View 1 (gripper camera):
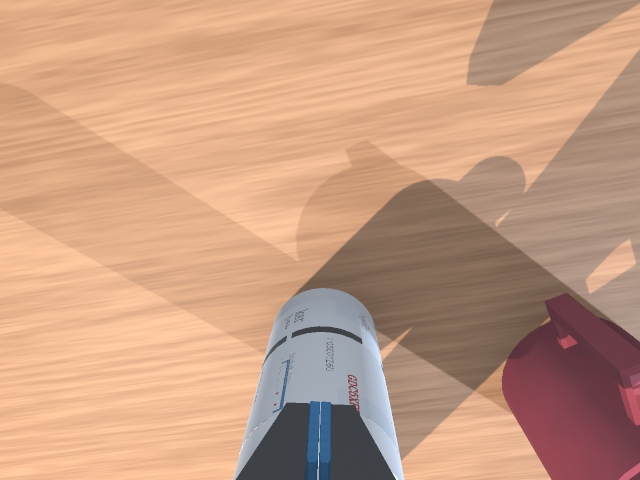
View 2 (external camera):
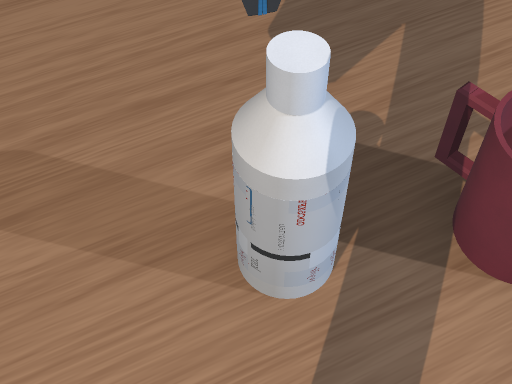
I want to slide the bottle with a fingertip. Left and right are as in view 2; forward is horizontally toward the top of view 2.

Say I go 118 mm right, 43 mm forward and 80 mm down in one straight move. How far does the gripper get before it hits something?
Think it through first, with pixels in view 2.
Path of the gripper's tip: [259, 8] to [438, 68]
Height above the table: 145 mm to 65 mm
Nothing is in the way.
Answer: All the way
